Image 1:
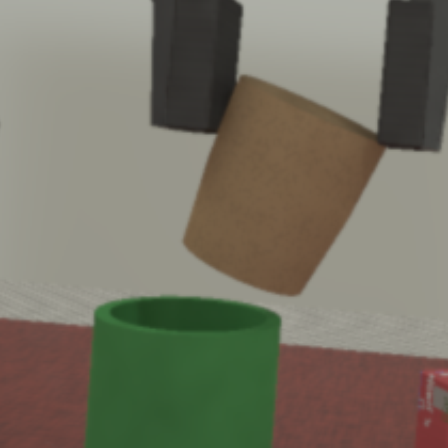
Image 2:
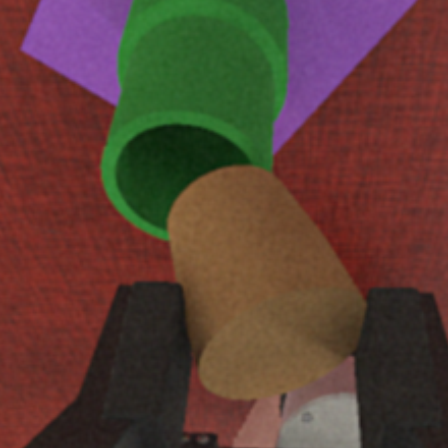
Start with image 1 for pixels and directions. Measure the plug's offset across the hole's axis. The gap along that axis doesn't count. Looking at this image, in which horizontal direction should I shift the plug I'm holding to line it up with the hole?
To the left.
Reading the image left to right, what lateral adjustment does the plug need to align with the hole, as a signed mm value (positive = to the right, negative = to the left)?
-10.5 mm
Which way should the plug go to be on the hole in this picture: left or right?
left
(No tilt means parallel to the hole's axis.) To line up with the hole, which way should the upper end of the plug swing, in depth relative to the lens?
Away from the lens
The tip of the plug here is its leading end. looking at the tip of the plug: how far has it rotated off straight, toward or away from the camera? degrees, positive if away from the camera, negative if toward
+5.4°
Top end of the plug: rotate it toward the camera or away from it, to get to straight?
Away
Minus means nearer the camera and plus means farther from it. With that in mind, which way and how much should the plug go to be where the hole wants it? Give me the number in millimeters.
+1.4 mm
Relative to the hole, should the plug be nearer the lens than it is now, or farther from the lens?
Farther
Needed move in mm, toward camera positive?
-1.4 mm
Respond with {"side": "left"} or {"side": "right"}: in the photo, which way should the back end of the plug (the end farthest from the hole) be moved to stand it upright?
{"side": "left"}
